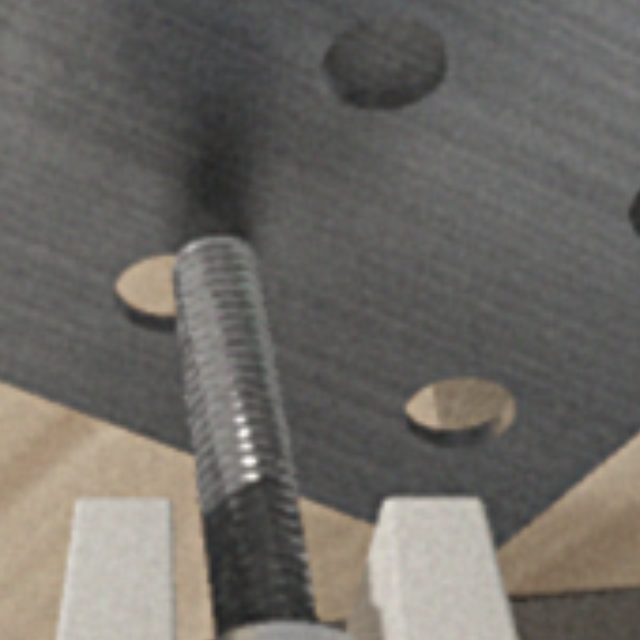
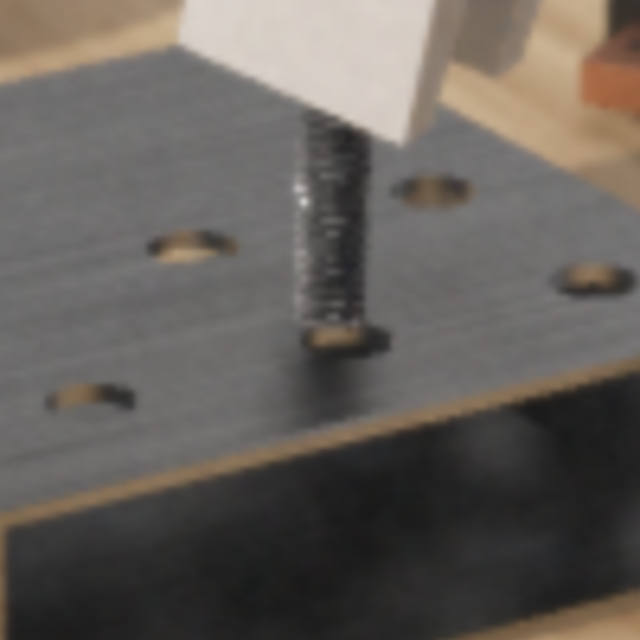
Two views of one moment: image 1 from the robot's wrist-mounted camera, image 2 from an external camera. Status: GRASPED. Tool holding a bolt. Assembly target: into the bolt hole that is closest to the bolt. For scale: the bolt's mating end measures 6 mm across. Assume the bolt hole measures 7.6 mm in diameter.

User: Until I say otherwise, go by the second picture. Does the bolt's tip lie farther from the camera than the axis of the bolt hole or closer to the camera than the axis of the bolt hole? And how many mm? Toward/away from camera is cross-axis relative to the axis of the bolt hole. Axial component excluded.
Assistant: Farther, 3.9 mm

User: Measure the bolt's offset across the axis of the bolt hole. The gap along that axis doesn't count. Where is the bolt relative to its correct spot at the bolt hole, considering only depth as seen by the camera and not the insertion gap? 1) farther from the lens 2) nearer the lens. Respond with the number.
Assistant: 1

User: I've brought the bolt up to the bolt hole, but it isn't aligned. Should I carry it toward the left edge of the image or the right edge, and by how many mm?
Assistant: The right edge, 1.6 mm

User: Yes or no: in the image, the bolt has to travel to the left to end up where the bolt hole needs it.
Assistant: No

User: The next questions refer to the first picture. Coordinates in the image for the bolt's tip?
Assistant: [216, 265]

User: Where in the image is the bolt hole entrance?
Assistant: [171, 295]

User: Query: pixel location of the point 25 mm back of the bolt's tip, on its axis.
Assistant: [262, 601]

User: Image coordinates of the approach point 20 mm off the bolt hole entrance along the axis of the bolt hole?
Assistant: [184, 554]

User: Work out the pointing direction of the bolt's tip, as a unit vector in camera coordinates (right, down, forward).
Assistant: [-0.05, -0.63, 0.77]

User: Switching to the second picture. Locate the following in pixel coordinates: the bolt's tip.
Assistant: [328, 319]

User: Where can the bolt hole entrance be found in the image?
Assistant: [348, 340]

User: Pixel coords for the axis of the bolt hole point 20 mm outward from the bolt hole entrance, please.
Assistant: [350, 104]

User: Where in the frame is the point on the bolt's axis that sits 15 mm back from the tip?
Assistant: [334, 140]

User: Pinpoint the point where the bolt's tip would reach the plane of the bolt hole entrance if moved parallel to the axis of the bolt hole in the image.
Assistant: [328, 322]

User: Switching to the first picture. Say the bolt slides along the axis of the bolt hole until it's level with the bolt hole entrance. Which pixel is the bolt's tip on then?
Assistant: [215, 262]
